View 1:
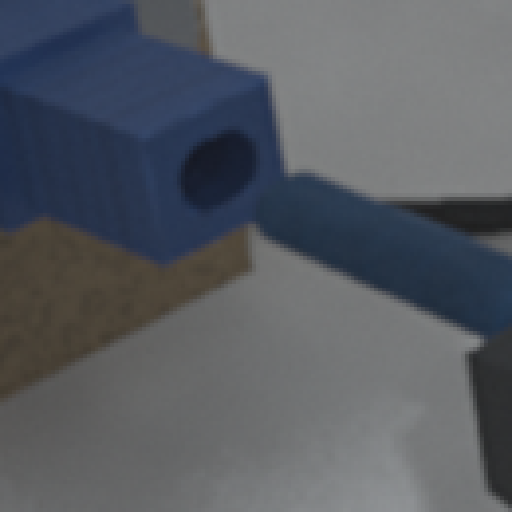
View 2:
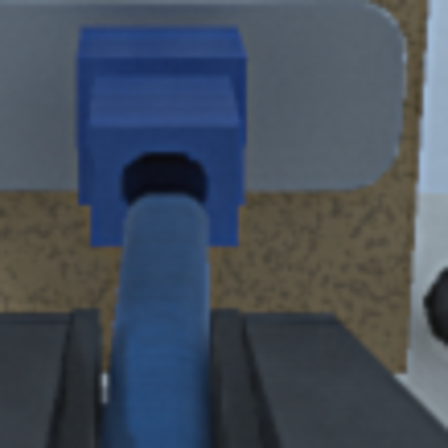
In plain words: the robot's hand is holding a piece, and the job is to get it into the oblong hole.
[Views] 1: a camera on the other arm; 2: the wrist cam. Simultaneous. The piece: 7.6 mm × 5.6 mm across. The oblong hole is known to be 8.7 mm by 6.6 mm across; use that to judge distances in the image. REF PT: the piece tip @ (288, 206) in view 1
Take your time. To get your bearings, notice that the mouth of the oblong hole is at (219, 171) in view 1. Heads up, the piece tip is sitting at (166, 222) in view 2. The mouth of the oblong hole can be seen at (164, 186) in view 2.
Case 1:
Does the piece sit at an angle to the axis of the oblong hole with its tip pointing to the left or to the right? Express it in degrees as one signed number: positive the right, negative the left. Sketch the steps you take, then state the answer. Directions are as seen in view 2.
Tip at (166, 222)
50 mm back along its center line: (155, 446)
If it were straight, that would be at (179, 433)
The difference has a component of 24.7 px to the left
At about 15.08 px/mm, that's 24.7 / 15.08 = 1.6 mm
Its rear end leans asin(1.6 / 50) = 2° that way, so its tip points to the right
Answer: +2

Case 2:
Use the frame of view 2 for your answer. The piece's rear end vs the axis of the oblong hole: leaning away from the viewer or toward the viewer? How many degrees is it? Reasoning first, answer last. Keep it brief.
If it were straight, the piece would be seen about 16° from end-on
It's seen about 17° from end-on
Its rear end leans 17 - 16 = 1° away from the viewer, so its tip points toward the viewer
Answer: 1° away

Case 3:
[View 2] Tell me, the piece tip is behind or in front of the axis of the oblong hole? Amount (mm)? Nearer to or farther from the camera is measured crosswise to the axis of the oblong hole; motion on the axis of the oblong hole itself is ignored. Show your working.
View 2: tip at (166, 222), oblong hole at (164, 186)
View 1: tip at (288, 206), oblong hole at (219, 171)
Let g be the gap along the axis, d the offset away from view 2's camera, and s the offset to the right in view 2
s ≈ 0.0 mm
In view 2 it looks 3.4 mm out along the axis: 0.26 g + 0.97 d = 3.4
In view 1 it looks 6.5 mm out along the axis: 0.65 g + 0.51 d + 0.56 s = 6.5
Solving: g = 9.2 mm, d = 1.0 mm
Answer: 1.0 mm behind
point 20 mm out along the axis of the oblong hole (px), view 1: (367, 225)
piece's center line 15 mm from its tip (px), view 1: (400, 255)
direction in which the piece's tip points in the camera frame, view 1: [-0.60, -0.19, 0.78]
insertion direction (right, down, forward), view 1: [-0.62, -0.16, 0.77]
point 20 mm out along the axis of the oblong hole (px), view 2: (168, 245)
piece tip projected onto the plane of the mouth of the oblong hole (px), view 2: (165, 196)
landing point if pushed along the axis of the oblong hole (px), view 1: (222, 181)
